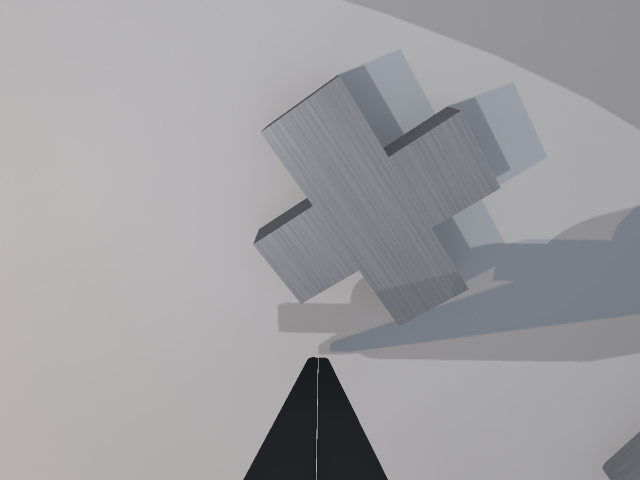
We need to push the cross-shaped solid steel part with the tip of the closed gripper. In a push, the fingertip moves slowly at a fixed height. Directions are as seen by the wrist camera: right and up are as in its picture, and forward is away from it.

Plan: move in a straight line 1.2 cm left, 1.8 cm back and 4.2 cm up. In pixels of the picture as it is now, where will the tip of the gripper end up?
(281, 247)

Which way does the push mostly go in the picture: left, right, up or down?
up

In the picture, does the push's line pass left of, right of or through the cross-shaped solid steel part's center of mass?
Left of it

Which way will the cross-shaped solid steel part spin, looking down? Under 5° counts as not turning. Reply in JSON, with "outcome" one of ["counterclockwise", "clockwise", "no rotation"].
{"outcome": "clockwise"}

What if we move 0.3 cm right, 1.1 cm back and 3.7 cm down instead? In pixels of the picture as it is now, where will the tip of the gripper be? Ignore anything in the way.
(328, 479)

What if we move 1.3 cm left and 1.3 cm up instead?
(282, 325)
